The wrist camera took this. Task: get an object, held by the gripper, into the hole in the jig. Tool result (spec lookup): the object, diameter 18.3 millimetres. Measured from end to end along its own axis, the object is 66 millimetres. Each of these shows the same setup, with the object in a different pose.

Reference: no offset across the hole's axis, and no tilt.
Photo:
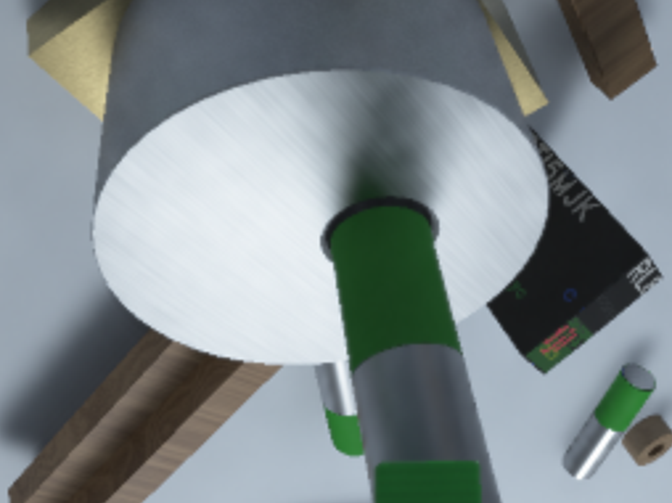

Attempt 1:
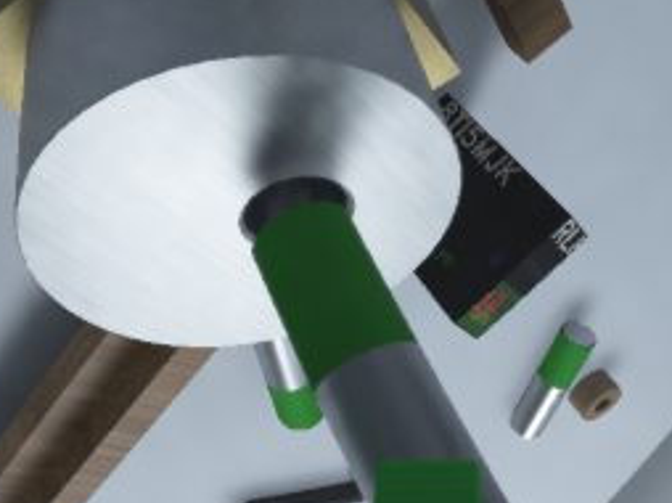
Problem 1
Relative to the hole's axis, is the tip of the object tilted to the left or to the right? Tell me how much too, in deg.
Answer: 10 degrees left
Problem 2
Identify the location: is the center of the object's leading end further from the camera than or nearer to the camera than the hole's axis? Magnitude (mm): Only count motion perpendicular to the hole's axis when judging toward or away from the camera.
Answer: 5.8 mm nearer
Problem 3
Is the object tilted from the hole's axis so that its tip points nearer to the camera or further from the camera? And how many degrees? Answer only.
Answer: 5 degrees nearer
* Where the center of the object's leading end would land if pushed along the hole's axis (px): (291, 196)

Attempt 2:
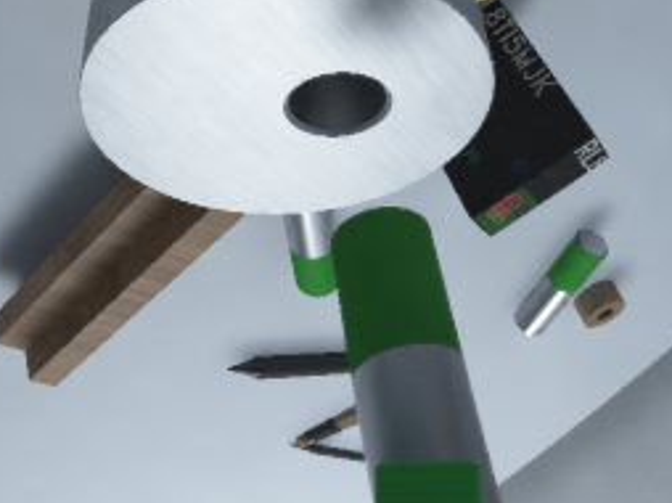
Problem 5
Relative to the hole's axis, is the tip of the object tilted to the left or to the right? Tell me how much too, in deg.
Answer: 3 degrees left
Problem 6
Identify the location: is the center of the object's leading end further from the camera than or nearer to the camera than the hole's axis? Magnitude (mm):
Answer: 0.2 mm further
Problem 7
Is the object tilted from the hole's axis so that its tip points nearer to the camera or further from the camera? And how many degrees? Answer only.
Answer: 11 degrees further
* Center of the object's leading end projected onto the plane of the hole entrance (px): (364, 104)
